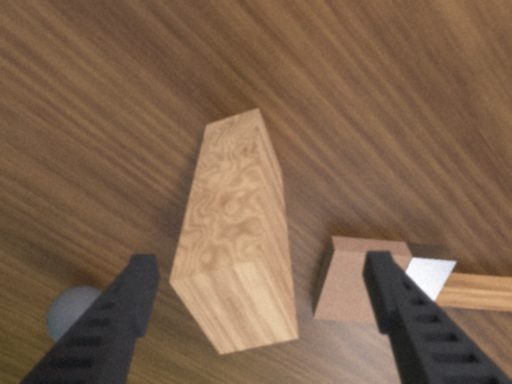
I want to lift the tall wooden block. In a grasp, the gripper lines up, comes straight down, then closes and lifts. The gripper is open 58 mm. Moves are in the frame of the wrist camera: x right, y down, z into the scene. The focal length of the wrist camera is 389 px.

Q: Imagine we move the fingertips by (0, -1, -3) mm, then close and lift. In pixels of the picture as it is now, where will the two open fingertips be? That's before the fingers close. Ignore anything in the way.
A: (154, 263) and (364, 260)

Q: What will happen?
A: It's held firmly, and lifts cleanly.
